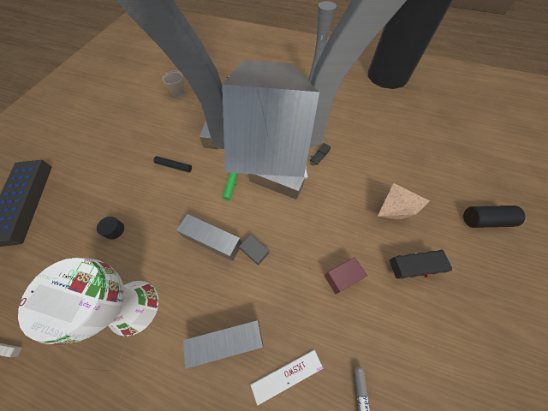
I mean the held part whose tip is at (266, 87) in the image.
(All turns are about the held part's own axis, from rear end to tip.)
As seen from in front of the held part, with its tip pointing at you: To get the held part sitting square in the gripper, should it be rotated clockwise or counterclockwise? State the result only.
clockwise
